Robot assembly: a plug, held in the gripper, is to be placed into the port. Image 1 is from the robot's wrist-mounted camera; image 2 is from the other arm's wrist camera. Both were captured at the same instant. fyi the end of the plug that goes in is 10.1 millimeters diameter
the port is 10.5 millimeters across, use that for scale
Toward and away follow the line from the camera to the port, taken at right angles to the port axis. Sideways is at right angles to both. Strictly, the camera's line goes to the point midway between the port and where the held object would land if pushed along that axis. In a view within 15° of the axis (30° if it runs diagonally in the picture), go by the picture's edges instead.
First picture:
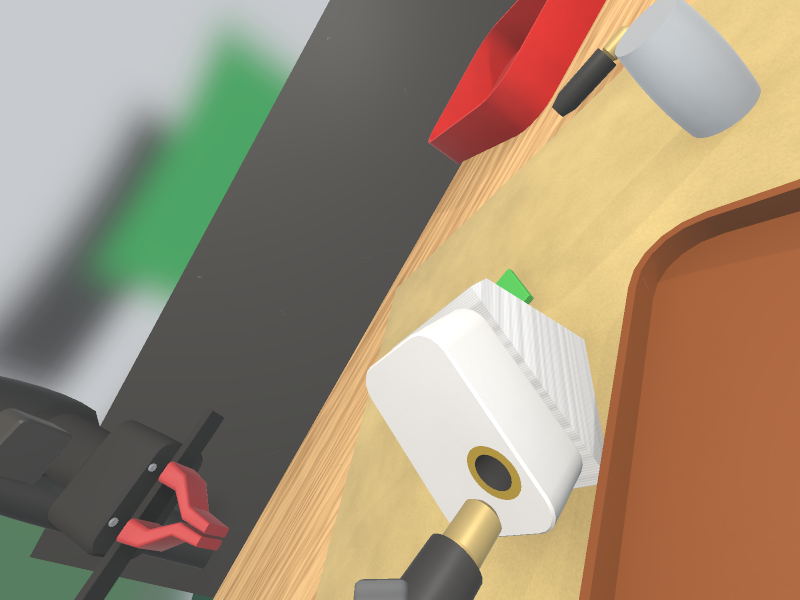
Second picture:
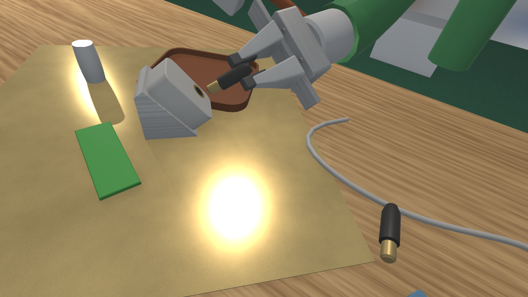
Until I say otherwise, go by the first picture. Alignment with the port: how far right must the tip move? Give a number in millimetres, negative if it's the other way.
-4

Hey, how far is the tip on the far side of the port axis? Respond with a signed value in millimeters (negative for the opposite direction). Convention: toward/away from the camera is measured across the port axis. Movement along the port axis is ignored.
3

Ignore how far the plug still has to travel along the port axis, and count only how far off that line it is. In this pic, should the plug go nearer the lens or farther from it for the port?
Nearer

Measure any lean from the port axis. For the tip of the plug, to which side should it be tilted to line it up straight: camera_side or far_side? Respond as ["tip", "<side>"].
["tip", "far_side"]

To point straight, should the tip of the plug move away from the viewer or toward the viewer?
away

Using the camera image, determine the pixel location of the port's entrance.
(492, 472)

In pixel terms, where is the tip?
(485, 511)

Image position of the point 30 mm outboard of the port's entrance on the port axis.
(423, 563)

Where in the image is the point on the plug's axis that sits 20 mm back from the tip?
(439, 584)

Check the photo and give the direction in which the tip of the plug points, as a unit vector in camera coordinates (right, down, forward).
[0.64, -0.38, 0.67]

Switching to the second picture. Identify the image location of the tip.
(208, 90)

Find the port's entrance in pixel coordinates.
(199, 91)

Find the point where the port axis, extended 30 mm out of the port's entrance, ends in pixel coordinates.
(223, 73)

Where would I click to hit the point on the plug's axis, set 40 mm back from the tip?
(243, 70)

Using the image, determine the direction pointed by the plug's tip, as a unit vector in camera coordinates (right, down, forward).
[-0.88, 0.42, 0.23]

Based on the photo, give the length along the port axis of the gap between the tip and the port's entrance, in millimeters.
8 mm

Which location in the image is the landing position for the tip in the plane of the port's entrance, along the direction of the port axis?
(202, 95)

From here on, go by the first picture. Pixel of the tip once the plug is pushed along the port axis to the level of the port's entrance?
(500, 490)
